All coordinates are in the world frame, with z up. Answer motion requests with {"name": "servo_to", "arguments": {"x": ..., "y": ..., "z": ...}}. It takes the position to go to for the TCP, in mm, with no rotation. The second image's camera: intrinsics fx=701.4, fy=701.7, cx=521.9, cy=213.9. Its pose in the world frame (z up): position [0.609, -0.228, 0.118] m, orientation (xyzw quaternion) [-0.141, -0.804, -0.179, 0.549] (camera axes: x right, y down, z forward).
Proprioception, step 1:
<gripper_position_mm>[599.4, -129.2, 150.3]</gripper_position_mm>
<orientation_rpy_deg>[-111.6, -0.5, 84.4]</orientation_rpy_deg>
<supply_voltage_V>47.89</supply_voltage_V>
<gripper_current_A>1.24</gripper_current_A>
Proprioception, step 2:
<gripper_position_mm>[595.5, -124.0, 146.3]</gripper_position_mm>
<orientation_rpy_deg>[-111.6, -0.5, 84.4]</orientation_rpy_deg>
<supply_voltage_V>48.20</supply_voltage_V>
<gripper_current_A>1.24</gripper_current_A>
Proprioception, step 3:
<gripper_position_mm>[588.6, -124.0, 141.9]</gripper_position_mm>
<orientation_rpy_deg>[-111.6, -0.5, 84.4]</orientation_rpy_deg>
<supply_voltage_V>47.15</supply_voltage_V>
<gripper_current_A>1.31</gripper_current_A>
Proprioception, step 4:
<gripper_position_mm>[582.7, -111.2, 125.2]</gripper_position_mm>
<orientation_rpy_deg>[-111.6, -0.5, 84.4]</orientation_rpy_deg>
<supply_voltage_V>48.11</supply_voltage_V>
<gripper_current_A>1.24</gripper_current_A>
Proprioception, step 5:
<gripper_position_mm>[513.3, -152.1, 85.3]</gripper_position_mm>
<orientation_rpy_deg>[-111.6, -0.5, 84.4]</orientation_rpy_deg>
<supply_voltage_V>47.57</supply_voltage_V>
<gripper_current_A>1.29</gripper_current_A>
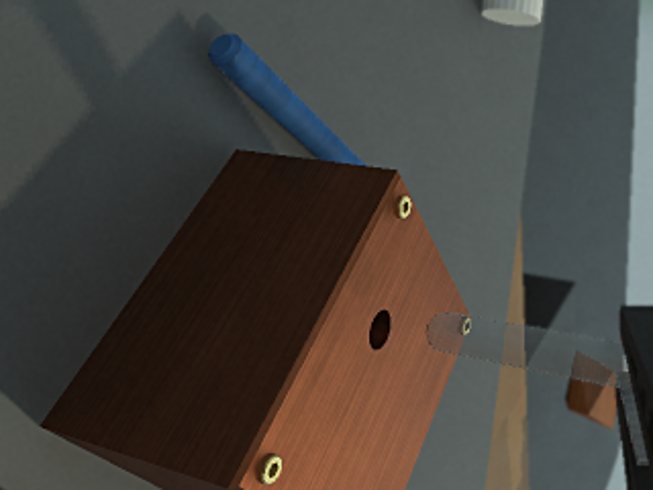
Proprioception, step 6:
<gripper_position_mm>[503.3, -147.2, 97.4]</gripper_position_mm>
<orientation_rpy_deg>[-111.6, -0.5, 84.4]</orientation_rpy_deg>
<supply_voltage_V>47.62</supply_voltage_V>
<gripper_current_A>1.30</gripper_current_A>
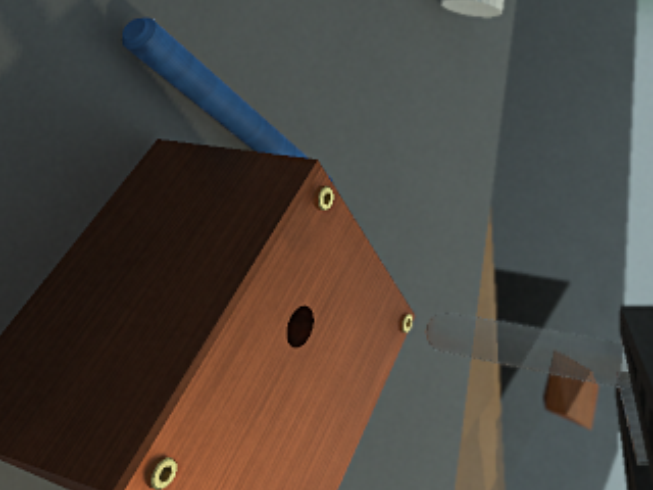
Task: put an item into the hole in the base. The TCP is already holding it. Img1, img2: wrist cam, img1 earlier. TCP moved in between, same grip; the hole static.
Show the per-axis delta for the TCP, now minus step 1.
[-96.1, -18.0, -52.9]

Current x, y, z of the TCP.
[503.3, -147.2, 97.4]
